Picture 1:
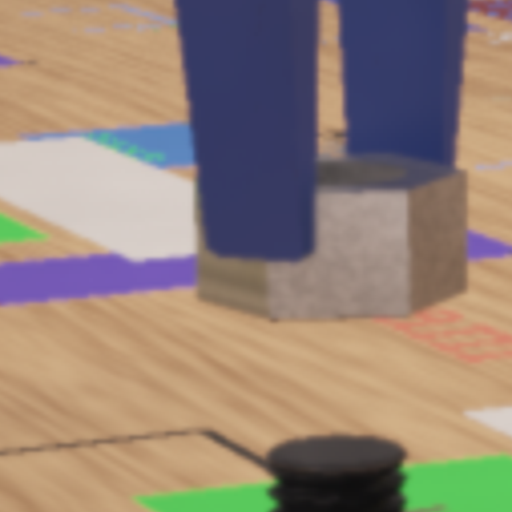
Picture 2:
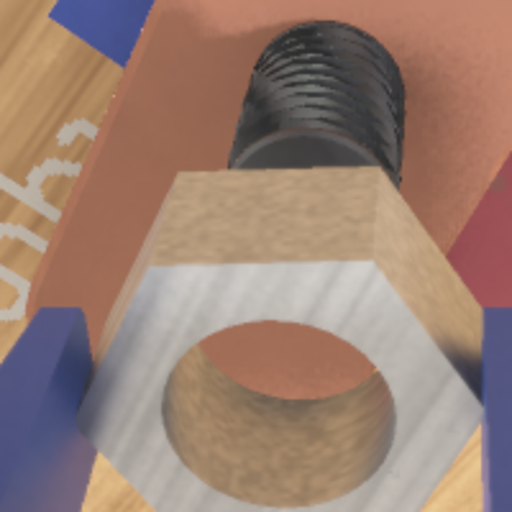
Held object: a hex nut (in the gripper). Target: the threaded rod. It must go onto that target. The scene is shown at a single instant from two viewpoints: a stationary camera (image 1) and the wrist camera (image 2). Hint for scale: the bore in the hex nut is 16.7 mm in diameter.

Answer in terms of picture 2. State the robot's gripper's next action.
It's lined up and straight, so push it straight on.
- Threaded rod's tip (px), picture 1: (336, 448)
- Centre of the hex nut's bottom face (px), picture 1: (332, 297)
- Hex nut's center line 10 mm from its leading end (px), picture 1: (330, 206)
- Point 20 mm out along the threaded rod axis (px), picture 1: (332, 268)
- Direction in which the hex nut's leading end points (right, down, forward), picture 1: [0.02, 0.99, 0.13]
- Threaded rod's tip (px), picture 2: (309, 211)
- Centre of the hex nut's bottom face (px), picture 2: (294, 314)
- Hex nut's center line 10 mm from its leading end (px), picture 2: (283, 388)
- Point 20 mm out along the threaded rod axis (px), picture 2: (289, 338)
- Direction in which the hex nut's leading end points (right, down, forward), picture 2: [0.00, -0.59, 0.81]
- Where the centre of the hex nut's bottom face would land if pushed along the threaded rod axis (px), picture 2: (310, 209)
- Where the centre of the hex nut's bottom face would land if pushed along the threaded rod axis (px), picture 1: (335, 448)

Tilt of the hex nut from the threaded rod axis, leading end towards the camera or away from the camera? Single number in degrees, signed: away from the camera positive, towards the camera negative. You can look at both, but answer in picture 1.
0
